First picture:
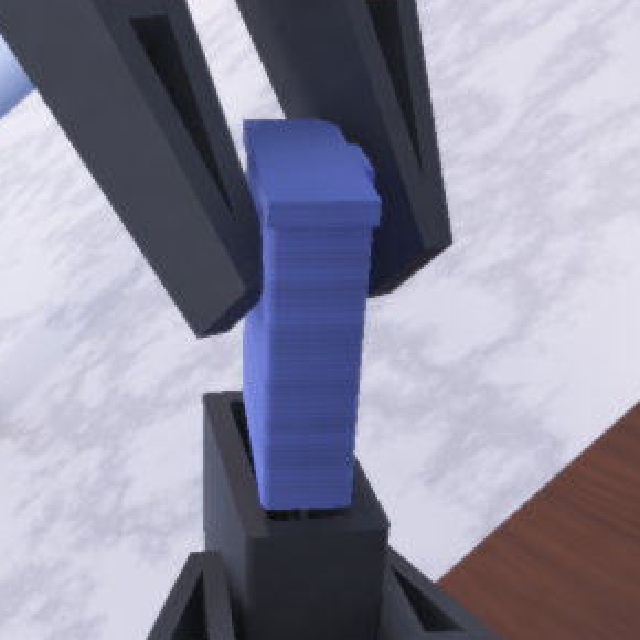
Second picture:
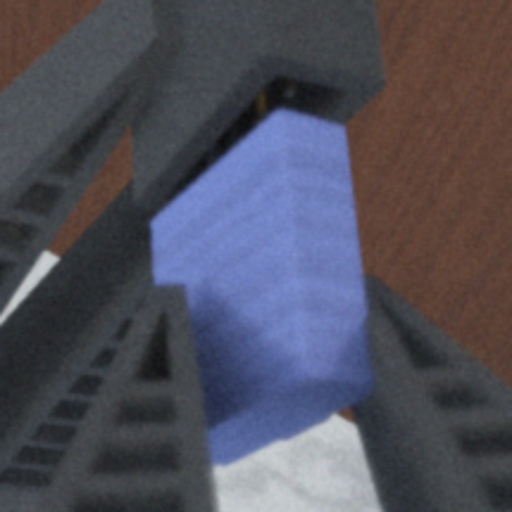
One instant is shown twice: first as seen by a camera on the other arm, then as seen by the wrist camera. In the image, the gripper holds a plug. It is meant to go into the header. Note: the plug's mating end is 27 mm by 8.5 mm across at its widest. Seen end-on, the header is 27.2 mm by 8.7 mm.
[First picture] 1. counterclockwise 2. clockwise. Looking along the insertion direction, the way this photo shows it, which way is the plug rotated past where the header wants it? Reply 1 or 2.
2
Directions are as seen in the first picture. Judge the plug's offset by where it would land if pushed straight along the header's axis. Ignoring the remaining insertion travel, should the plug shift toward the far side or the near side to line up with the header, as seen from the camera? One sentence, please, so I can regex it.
It should shift toward the far side.
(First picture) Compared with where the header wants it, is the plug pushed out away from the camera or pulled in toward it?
Pulled in
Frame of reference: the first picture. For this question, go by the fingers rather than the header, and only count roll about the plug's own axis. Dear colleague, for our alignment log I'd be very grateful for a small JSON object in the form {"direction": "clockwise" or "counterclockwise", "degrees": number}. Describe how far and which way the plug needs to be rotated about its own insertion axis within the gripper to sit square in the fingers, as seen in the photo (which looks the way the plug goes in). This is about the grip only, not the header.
{"direction": "counterclockwise", "degrees": 28.9}
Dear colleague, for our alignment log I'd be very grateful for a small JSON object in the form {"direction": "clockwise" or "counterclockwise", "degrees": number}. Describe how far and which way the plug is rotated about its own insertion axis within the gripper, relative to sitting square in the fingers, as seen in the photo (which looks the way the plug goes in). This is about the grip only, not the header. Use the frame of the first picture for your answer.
{"direction": "clockwise", "degrees": 28.9}
